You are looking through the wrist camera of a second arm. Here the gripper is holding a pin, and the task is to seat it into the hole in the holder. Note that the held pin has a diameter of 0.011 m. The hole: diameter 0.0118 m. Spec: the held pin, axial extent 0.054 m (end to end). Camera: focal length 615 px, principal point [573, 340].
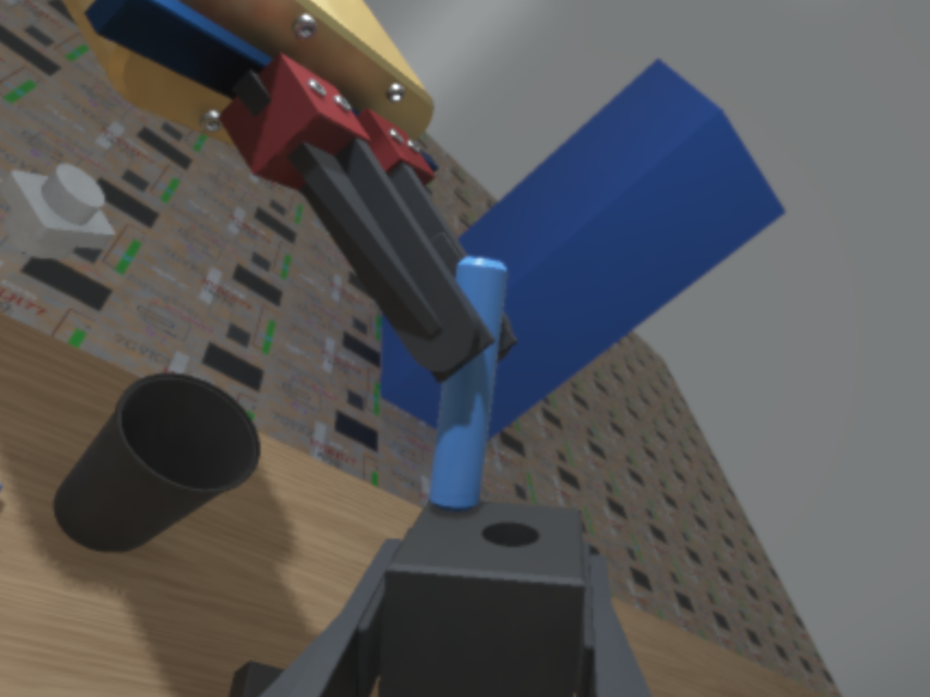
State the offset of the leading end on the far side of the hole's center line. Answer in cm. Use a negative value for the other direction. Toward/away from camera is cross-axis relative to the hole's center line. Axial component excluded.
+1.13

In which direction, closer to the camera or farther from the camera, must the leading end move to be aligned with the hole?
Closer

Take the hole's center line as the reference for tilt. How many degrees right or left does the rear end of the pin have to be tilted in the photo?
3° left.

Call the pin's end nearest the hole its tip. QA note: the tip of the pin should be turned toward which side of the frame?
Right

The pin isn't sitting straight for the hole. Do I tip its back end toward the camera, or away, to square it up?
Toward

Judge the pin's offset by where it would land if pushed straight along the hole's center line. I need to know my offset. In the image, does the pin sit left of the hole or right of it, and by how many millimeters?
Left of it, 12.4 mm

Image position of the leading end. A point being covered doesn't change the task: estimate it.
[453, 506]

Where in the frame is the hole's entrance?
[510, 534]

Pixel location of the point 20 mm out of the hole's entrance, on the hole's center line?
[518, 438]

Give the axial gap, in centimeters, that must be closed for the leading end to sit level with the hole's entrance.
0.09 cm

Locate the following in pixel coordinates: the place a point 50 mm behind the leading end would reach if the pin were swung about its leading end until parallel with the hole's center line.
[469, 278]

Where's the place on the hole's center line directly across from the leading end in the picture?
[511, 530]

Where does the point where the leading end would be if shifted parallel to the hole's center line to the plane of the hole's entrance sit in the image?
[453, 510]
